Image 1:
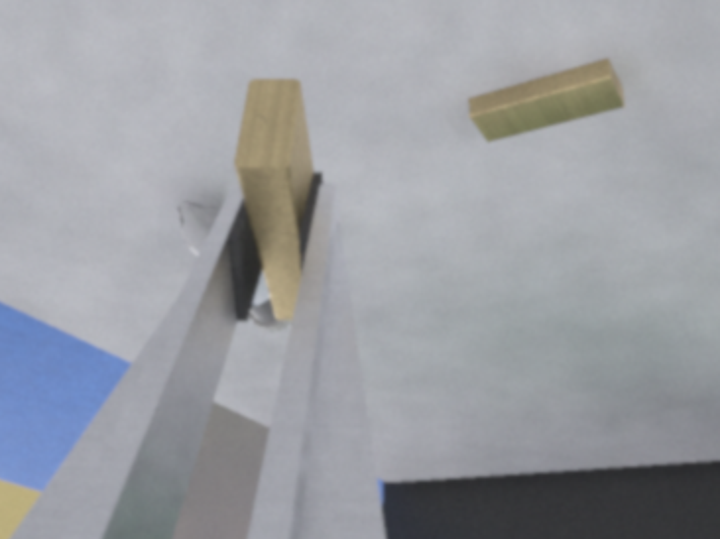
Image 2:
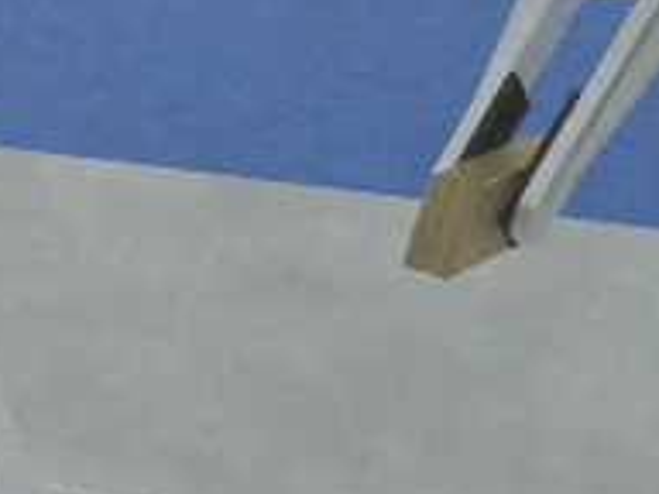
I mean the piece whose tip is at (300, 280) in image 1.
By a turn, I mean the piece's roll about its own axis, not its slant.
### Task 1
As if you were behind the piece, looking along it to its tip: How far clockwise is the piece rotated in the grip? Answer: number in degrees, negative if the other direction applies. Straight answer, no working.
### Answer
2.8
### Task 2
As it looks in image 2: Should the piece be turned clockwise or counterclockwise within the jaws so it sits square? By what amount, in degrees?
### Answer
clockwise, 2.8 degrees
